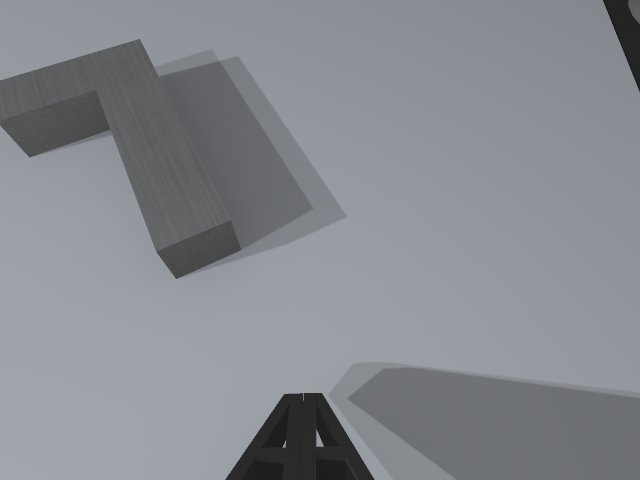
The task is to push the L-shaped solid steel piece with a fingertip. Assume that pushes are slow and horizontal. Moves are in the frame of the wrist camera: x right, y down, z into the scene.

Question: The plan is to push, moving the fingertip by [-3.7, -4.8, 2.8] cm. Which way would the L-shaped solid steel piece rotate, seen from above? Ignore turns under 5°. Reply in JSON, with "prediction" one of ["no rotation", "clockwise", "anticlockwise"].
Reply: {"prediction": "no rotation"}
